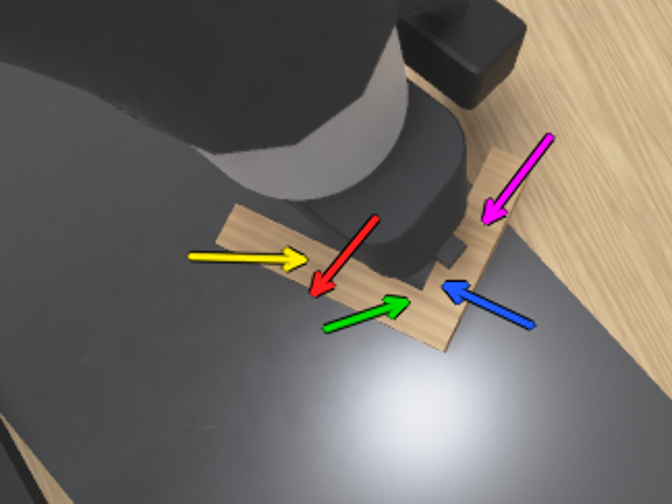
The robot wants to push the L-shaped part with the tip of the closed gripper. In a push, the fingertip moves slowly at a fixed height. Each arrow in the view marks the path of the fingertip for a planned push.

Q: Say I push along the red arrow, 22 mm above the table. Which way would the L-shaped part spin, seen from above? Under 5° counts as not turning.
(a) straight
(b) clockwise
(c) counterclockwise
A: c

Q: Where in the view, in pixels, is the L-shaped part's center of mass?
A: [396, 261]

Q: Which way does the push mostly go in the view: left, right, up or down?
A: down

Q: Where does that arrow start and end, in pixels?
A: From [375, 218] to [314, 292]
